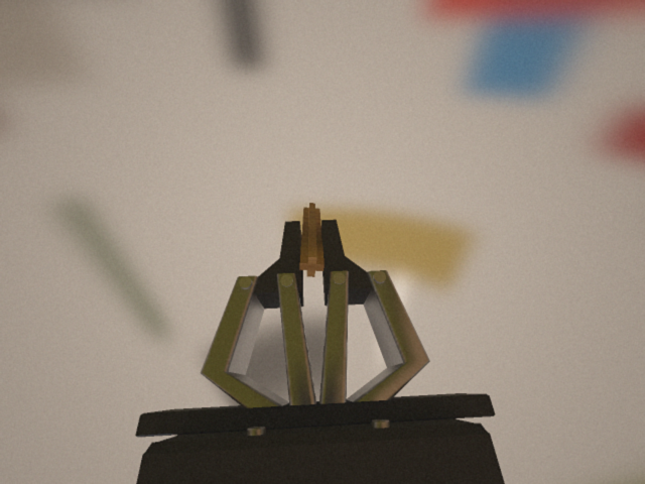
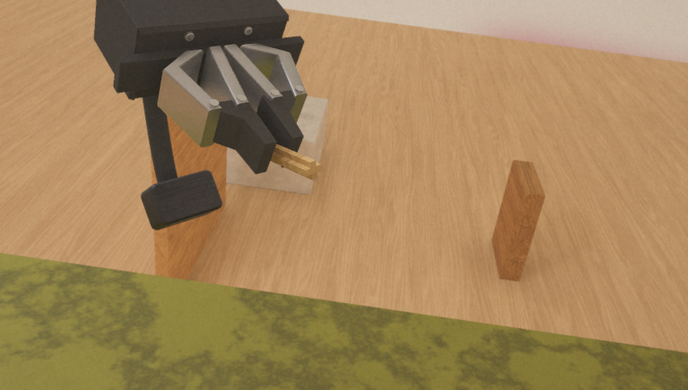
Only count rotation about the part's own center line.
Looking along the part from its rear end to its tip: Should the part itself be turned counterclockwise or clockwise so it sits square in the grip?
counterclockwise

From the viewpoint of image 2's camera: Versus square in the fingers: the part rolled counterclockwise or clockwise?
counterclockwise

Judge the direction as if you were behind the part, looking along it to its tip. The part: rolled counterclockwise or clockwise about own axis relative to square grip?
clockwise

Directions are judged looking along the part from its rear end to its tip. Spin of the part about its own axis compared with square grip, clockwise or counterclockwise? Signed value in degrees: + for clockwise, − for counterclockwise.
7
